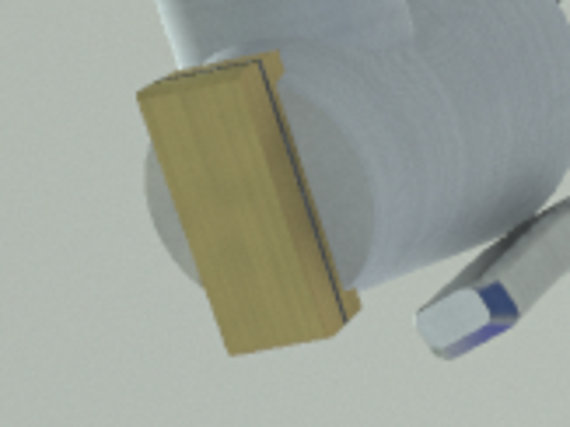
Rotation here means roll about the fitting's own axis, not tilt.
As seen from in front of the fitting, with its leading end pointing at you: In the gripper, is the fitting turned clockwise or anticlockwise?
Clockwise
